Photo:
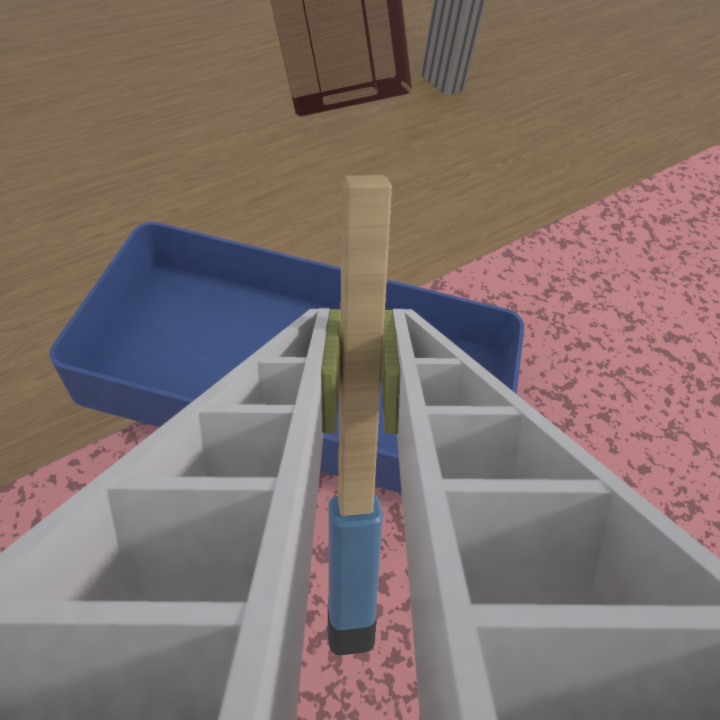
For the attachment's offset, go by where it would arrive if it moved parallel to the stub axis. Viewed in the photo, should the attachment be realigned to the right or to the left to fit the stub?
Right
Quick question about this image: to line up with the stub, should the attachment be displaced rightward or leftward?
It should be displaced rightward.
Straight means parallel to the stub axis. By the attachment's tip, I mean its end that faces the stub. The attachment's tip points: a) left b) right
b
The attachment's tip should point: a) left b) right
a
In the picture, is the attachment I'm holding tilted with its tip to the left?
No
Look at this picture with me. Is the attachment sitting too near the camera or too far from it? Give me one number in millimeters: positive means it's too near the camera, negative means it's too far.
+2.0 mm
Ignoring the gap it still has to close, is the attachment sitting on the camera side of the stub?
Yes
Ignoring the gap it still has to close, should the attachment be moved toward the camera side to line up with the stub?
No
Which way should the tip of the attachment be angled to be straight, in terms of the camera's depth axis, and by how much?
Toward the camera, 2.0°
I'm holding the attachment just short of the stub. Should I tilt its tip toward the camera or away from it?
Toward the camera.
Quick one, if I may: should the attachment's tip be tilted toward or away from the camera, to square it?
Toward
